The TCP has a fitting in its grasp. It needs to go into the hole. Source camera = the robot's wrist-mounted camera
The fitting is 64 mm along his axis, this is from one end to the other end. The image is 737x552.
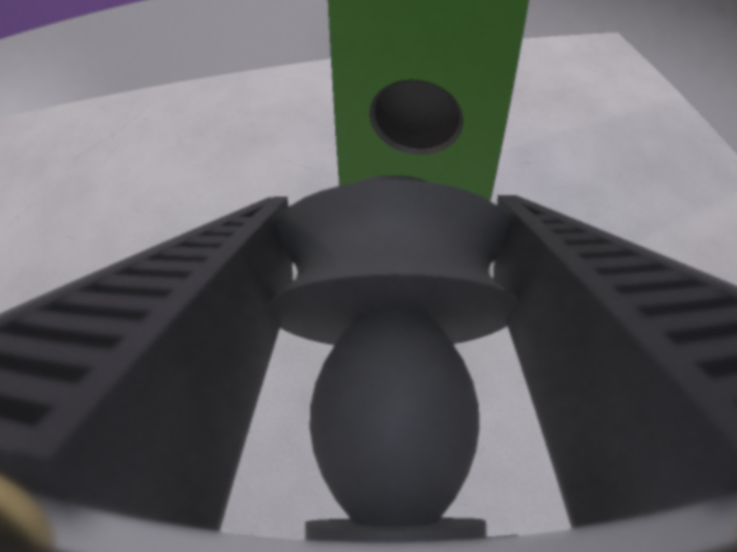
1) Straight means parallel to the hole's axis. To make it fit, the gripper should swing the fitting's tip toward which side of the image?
Right
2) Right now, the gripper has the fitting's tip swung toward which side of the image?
Left
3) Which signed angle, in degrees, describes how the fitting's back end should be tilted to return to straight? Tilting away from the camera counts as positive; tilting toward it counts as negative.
-13°
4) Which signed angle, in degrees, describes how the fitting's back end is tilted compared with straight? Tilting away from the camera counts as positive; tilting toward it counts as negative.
+13°
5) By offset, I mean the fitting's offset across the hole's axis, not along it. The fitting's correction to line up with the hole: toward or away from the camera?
Away
